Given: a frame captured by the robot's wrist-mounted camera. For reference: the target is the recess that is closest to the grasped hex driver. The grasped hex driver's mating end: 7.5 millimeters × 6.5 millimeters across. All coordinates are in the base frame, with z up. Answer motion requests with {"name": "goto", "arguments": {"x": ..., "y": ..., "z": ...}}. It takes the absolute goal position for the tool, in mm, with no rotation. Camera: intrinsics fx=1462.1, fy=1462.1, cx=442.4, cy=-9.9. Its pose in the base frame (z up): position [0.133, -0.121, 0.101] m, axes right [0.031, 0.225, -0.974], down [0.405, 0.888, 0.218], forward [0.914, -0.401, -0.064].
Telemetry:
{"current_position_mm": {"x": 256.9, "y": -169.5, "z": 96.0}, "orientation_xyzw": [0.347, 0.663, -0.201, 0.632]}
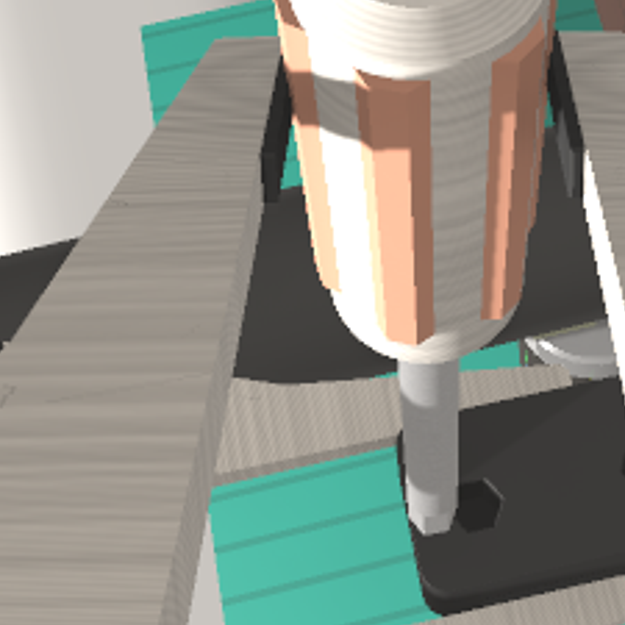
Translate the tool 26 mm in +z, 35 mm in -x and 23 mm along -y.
{"name": "goto", "arguments": {"x": 221.9, "y": -192.5, "z": 122.0}}

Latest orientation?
[0.347, 0.663, -0.201, 0.632]

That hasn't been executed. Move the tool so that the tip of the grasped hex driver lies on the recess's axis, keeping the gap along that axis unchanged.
{"name": "goto", "arguments": {"x": 257.5, "y": -170.4, "z": 89.0}}
